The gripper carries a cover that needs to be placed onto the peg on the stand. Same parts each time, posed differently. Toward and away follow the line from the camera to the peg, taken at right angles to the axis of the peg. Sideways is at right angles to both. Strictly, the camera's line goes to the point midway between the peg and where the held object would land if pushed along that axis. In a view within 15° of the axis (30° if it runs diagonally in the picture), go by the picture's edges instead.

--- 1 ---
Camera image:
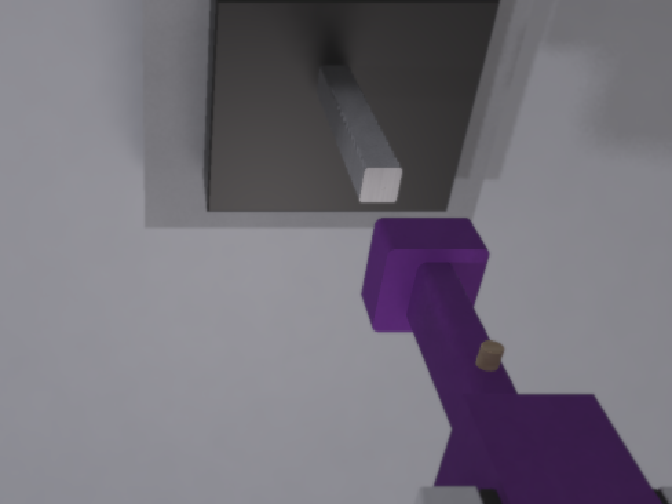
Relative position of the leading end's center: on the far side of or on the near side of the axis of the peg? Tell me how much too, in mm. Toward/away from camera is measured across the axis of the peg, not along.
0.0 mm

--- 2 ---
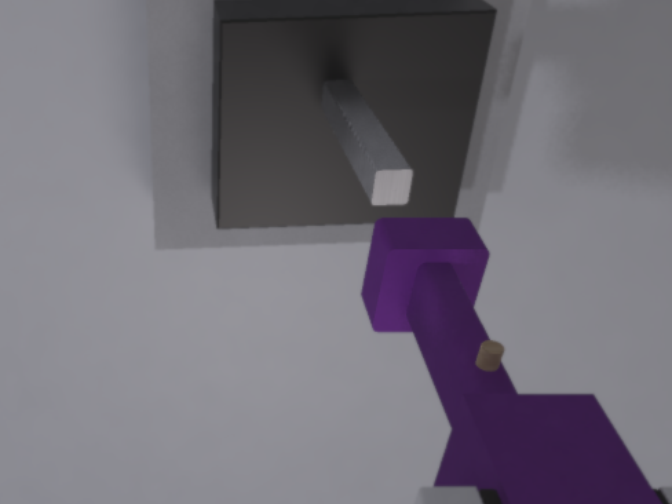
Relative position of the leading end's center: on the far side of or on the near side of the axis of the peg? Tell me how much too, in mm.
near side, 1.9 mm
